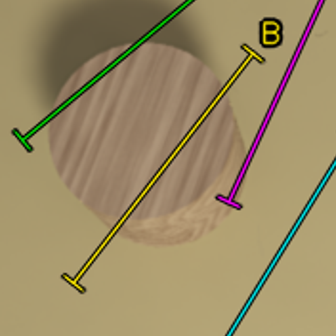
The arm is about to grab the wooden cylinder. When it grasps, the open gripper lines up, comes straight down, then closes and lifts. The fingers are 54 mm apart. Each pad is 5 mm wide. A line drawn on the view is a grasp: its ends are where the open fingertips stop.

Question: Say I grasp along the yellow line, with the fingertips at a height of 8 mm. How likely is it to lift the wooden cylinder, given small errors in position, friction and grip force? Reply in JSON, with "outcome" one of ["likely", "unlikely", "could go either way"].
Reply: {"outcome": "likely"}
